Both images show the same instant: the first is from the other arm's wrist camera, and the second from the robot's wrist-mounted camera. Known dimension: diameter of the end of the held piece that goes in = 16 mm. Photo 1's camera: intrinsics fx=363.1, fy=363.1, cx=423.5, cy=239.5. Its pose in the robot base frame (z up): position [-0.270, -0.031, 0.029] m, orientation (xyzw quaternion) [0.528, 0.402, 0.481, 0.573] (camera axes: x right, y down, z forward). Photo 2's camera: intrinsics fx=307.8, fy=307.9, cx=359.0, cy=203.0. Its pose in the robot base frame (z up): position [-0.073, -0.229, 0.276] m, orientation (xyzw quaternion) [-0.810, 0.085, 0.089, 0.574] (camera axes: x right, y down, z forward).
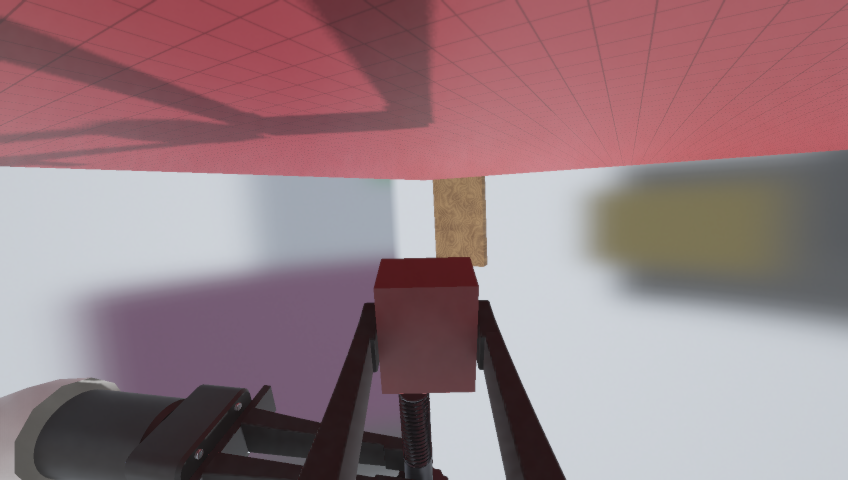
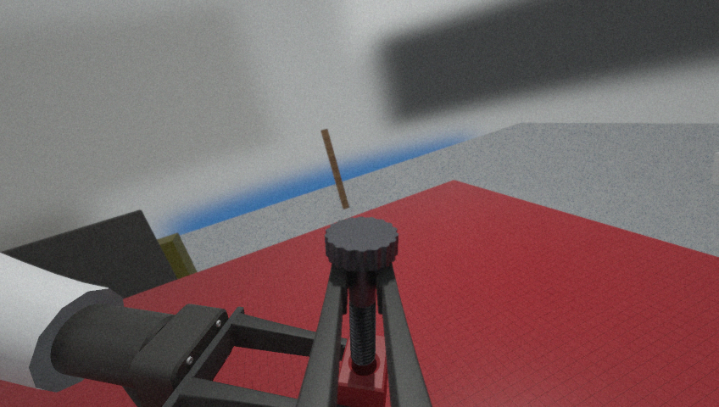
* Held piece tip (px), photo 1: (413, 389)
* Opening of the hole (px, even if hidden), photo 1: (421, 372)
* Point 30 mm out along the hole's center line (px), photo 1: (422, 418)
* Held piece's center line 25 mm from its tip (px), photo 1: (415, 427)
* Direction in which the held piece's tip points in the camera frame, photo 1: [-0.04, -0.94, -0.35]
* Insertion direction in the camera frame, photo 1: [-0.02, -0.93, -0.36]
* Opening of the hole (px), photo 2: (364, 361)
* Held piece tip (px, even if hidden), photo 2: (363, 355)
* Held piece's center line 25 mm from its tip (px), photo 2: (362, 325)
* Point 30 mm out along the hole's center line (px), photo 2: (364, 327)
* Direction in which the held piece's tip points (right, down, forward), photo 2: [0.01, 0.92, 0.38]
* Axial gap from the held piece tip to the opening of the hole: 10 mm
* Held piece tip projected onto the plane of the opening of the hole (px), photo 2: (363, 367)
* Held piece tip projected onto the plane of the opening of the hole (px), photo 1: (413, 372)

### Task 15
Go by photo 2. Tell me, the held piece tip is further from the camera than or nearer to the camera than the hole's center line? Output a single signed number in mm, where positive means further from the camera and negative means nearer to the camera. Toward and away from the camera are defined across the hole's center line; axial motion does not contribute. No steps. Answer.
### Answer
-4

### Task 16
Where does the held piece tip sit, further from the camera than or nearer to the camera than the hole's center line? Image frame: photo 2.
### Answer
Nearer

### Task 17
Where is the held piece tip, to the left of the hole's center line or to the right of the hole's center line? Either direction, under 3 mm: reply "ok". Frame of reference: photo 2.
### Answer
ok

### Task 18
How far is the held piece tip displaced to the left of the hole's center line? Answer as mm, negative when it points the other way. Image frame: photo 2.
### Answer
1

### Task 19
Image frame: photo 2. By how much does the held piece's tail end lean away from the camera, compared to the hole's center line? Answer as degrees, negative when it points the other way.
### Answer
1
